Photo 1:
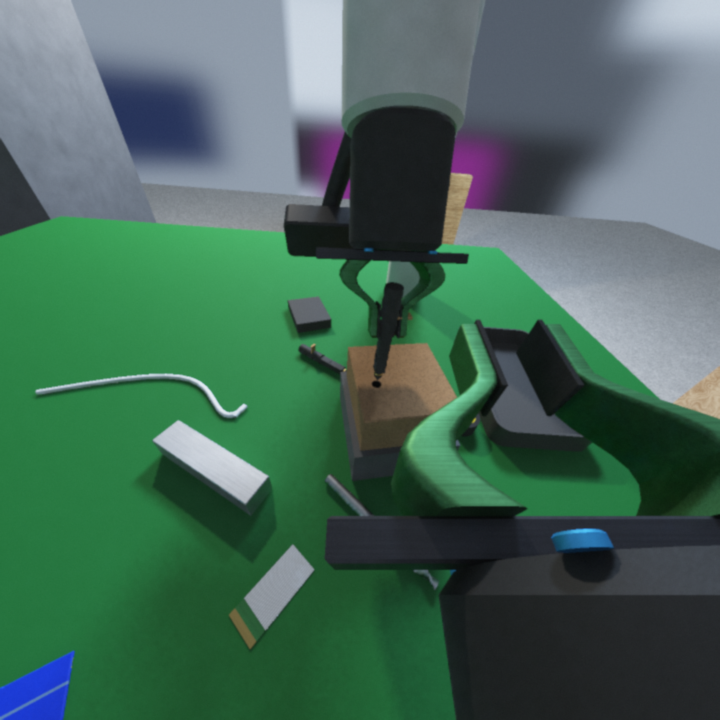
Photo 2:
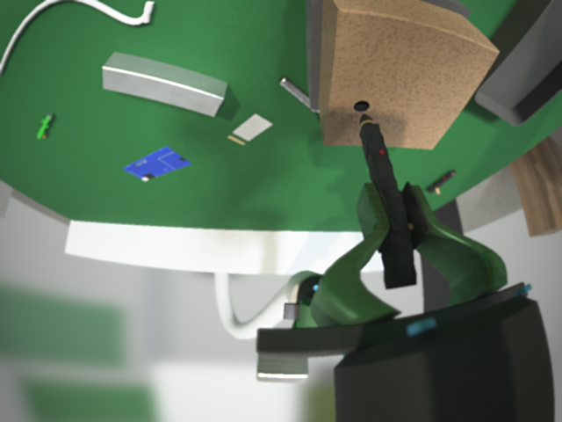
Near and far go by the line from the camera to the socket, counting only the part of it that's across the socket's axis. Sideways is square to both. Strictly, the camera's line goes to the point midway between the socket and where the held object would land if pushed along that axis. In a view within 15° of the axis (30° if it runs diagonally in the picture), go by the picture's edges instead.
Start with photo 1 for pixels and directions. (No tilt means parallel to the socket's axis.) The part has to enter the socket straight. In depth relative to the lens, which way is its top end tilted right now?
Away from the lens
